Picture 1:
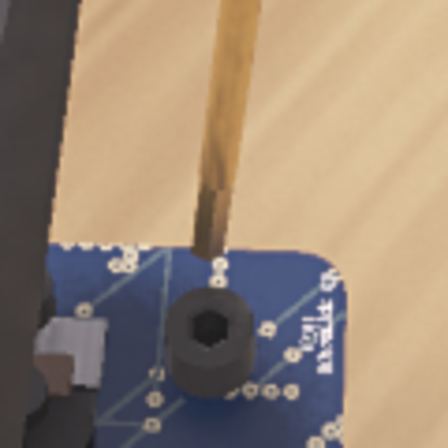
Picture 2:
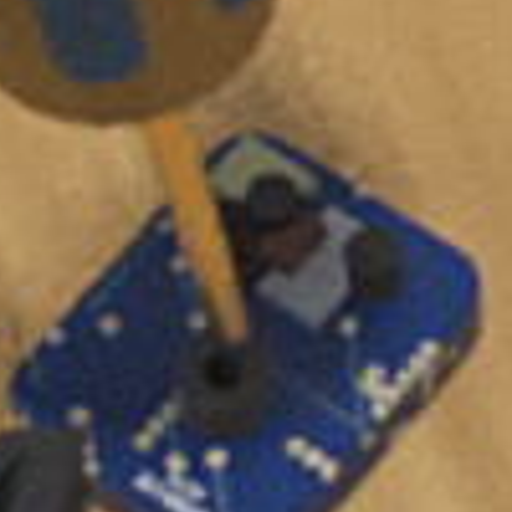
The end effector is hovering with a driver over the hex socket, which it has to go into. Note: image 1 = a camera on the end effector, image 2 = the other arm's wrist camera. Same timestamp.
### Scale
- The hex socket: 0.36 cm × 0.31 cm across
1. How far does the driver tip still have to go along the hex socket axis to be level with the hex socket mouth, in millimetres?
8.4 mm
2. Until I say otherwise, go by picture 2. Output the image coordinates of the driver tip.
(231,326)
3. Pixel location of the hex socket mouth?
(221,369)
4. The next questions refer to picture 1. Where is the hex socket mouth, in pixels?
(209,326)
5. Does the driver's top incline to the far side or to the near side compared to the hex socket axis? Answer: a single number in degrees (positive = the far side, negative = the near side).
-1
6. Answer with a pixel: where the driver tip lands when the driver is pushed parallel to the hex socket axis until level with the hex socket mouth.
(209,306)
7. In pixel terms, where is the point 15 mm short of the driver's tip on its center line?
(222,135)
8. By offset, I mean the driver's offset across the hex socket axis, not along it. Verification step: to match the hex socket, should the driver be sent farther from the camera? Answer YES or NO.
NO
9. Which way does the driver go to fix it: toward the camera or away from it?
Toward the camera, 1.8 mm.
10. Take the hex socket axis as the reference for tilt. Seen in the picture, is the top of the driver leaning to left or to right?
right
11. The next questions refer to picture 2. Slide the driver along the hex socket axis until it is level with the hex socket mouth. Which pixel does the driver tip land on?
(239,380)
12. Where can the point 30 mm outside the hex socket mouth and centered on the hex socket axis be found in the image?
(187,159)
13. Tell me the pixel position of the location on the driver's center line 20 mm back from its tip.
(191,203)
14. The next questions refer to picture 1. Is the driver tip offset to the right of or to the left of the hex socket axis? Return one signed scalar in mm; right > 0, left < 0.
+0.1
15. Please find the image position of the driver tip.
(207,247)
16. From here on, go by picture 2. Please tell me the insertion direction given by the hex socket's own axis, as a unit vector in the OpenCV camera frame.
[0.02, 0.45, 0.89]
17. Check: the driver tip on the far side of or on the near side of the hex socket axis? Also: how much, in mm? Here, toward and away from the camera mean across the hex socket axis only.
Near side, 1.2 mm
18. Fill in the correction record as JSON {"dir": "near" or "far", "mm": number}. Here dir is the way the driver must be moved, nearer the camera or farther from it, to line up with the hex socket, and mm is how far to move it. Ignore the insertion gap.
{"dir": "far", "mm": 1.2}
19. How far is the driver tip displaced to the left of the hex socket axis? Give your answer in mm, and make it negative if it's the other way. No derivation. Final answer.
-1.3
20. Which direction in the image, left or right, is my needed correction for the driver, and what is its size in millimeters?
Left, 1.3 mm
